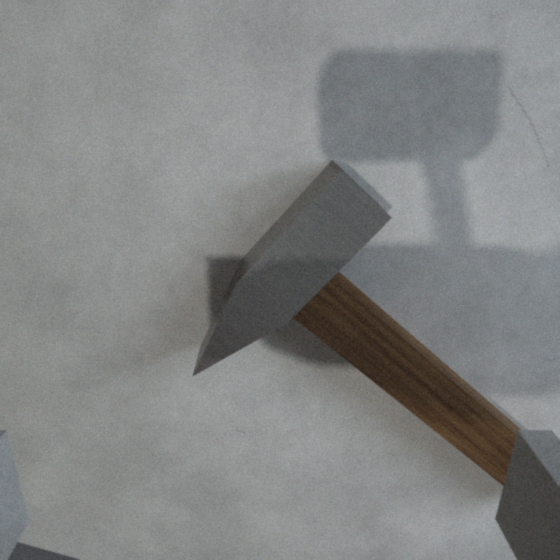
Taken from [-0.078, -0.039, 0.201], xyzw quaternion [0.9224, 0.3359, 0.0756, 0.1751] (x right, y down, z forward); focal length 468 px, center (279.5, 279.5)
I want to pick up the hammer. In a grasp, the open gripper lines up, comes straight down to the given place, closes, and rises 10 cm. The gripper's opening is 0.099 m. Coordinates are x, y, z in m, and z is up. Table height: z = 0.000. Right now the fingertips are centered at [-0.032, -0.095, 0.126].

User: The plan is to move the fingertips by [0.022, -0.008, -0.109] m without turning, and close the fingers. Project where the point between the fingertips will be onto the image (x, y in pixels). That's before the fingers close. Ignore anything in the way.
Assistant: [294, 319]

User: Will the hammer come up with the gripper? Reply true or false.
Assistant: false

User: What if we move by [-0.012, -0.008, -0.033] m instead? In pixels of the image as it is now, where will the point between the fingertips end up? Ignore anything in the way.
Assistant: [214, 373]

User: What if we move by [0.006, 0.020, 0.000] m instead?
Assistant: [354, 425]

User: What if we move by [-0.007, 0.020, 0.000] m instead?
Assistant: [302, 390]

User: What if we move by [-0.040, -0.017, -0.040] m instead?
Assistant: [115, 326]
